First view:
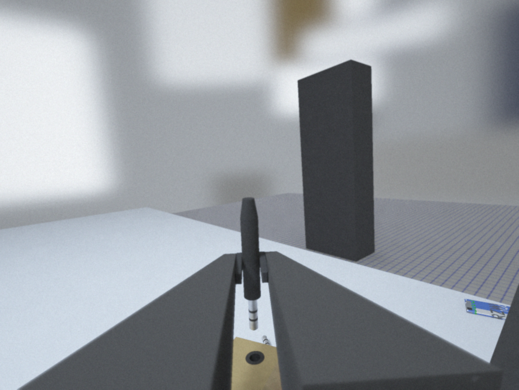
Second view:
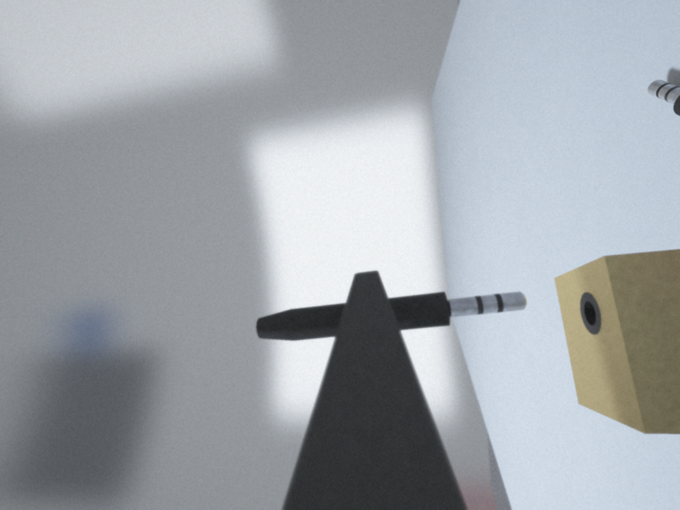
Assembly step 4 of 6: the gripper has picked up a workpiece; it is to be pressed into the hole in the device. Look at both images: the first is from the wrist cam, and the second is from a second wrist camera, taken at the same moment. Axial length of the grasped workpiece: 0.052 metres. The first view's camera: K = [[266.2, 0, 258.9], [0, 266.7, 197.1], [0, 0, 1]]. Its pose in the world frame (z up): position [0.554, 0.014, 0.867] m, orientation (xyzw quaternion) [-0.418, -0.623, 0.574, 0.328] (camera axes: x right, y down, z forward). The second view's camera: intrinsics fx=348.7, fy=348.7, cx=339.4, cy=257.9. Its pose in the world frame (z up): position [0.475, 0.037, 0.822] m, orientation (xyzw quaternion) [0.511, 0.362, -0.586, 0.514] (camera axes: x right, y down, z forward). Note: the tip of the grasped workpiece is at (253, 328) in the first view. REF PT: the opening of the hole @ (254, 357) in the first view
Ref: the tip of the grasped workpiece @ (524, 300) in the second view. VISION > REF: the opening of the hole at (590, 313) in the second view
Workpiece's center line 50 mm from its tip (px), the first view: (248, 203)
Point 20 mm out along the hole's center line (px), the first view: (251, 308)
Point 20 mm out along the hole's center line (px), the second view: (469, 320)
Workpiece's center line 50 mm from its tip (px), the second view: (267, 327)
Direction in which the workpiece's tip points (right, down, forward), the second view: [0.98, -0.13, -0.15]
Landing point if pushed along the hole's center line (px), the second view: (583, 296)
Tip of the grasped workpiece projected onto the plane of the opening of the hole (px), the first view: (255, 351)
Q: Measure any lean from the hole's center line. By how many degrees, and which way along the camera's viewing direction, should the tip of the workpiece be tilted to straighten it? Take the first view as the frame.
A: 4° toward the camera
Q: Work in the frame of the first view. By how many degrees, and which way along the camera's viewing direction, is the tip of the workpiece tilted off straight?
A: 4° away from the camera
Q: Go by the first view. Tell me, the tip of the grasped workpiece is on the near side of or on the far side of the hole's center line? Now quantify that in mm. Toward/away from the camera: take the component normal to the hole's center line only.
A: Far side, 3.3 mm
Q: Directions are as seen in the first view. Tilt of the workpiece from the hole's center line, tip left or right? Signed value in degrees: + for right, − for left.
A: -2
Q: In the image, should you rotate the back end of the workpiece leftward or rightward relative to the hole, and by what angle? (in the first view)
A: Leftward, 2°
